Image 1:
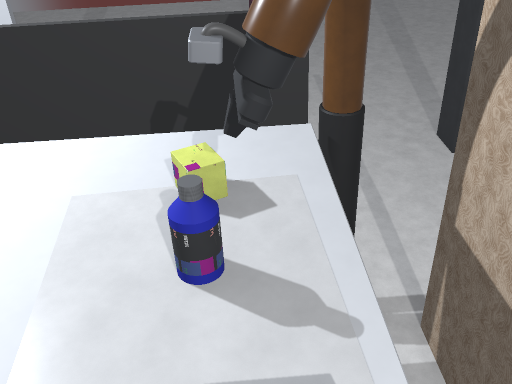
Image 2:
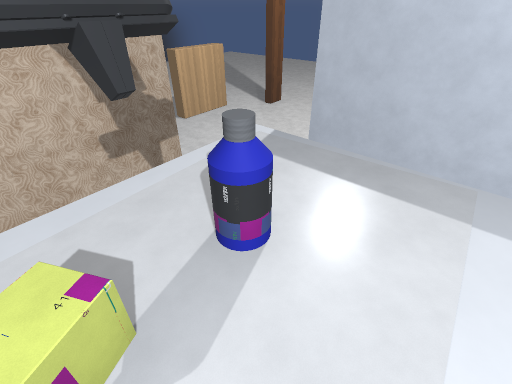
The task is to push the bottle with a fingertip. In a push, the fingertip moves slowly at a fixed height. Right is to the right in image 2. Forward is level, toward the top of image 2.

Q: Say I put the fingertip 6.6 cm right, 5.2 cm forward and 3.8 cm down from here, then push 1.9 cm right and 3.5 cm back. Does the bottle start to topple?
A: Yes
